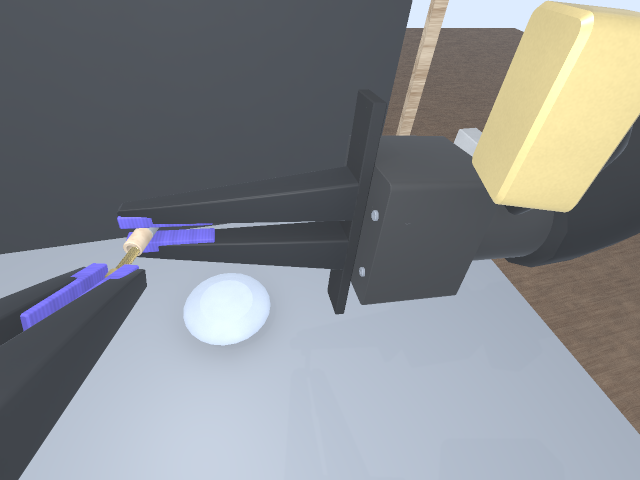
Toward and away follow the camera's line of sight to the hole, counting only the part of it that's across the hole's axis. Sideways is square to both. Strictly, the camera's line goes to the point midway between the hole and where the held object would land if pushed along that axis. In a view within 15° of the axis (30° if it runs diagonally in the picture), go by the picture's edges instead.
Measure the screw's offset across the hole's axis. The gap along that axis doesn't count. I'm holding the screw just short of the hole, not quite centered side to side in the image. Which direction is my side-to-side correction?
Leftward.
